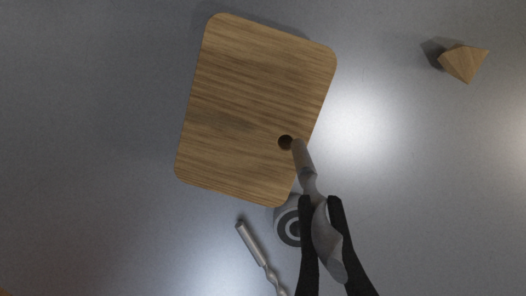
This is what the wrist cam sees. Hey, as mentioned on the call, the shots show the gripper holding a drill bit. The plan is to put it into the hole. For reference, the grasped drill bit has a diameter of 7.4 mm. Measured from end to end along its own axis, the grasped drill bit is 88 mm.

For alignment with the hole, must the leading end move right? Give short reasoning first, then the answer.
Leading end at (297, 144), hole at (285, 142)
Gap along the axis ≈ 12.9 mm
Pushed straight in, it lands at (295, 137)
Its miss has a component of 10.9 px right
Scale that way ≈ 1.81 px/mm
Offset = 10.9 / 1.81 = 6.0 mm
=> No
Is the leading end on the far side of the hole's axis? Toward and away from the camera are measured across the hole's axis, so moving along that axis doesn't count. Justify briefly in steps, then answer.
Leading end at (297, 144), hole at (285, 142)
Gap along the axis ≈ 12.9 mm
Pushed straight in, it lands at (295, 137)
Its miss has a component of 2.2 px towards the camera
Scale that way ≈ 1.73 px/mm
Offset = 2.2 / 1.73 = 1.3 mm
=> No
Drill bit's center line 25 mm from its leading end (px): (303, 162)
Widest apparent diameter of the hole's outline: 16 px
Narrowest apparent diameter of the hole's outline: 15 px
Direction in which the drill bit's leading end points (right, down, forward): [0.03, -0.31, 0.95]
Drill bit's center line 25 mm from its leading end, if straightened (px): (303, 162)
